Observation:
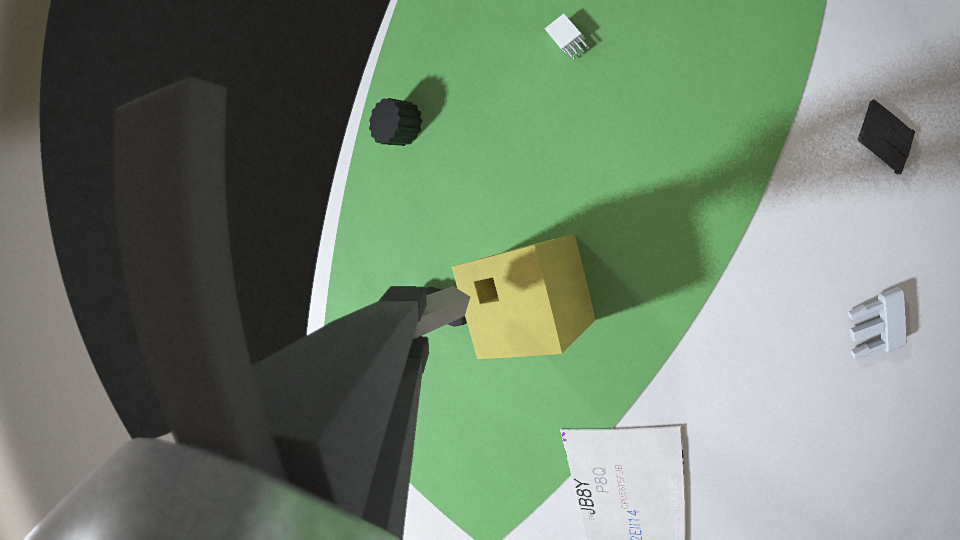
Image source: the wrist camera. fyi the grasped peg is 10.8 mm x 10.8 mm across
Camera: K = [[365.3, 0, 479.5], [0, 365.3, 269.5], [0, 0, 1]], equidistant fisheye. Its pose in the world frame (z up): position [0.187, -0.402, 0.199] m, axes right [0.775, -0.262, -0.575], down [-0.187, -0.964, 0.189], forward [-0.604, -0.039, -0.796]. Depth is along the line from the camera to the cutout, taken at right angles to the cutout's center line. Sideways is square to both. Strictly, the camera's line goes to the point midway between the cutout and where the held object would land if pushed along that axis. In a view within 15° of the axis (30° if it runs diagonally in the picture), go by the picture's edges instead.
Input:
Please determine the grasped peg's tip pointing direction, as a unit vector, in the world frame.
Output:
[0.00, 0.00, -1.00]
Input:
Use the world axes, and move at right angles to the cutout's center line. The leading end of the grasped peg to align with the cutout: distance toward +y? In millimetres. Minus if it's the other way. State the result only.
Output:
0.0
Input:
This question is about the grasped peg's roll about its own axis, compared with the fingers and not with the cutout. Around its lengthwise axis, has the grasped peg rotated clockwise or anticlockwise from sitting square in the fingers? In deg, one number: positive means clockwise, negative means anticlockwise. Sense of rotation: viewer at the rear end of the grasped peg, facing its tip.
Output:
18.8
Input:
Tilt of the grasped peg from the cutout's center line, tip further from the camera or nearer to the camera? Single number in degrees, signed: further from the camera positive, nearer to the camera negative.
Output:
0.0
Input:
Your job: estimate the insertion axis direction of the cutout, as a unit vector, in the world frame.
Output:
[0.00, 0.00, -1.00]
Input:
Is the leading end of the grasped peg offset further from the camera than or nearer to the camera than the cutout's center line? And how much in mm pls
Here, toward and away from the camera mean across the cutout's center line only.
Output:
4.1 mm further
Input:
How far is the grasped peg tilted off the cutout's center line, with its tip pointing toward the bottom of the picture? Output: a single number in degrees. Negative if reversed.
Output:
0.0
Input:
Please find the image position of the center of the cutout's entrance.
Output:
[486, 291]
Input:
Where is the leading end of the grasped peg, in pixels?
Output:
[459, 300]
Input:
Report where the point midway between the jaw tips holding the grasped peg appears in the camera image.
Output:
[409, 321]
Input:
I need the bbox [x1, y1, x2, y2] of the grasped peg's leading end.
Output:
[448, 286, 470, 315]
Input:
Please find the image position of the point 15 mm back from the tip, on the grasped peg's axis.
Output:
[438, 309]
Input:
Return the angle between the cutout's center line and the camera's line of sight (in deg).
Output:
37.4
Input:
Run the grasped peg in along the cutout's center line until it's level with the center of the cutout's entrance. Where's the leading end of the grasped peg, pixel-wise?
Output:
[479, 292]
